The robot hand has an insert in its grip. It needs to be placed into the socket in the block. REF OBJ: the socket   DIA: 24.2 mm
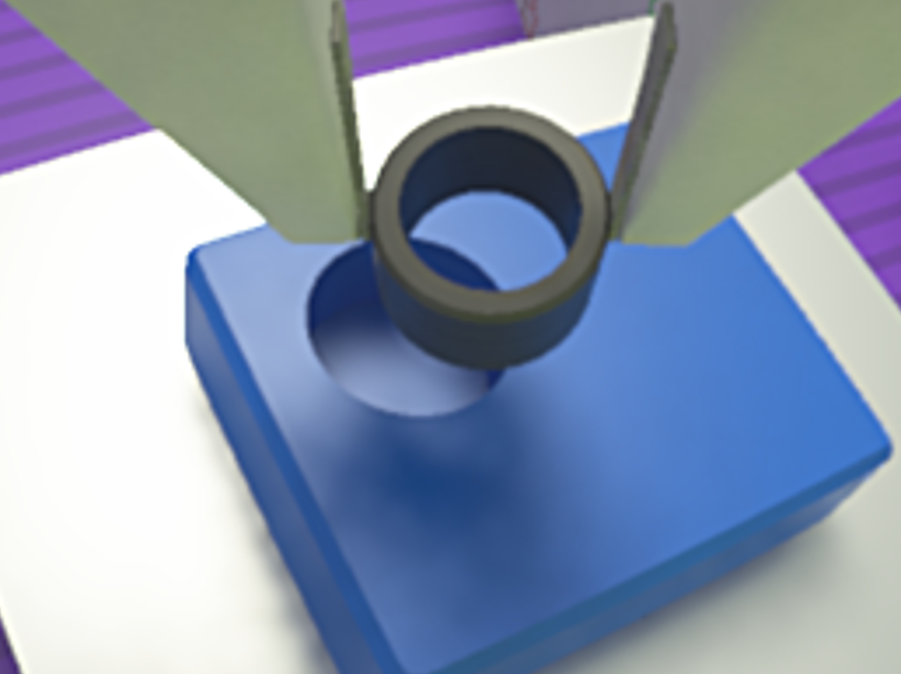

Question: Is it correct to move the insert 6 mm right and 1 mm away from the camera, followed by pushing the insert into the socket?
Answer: Not yet. That move goes the wrong way. Tilt the insert's rear end 7 degrees right and 16 degrees away from the camera, pivoting on its leading end. Move the insert 6 mm left and 1 mm away from the camera. Then push it straight in.
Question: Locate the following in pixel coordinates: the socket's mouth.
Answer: (411, 321)
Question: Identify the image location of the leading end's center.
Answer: (485, 266)
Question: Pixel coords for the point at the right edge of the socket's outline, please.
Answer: (512, 355)
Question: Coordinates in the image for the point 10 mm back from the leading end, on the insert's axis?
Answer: (489, 225)
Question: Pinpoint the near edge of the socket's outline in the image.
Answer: (380, 408)
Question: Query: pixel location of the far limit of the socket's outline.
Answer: (439, 243)
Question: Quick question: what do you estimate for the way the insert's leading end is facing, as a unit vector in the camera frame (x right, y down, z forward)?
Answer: [0.00, 0.31, 0.95]
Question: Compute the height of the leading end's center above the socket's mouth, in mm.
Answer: 15
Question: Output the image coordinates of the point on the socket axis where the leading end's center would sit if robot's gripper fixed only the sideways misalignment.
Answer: (435, 243)
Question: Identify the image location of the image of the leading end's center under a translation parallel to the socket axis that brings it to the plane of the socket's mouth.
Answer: (457, 342)
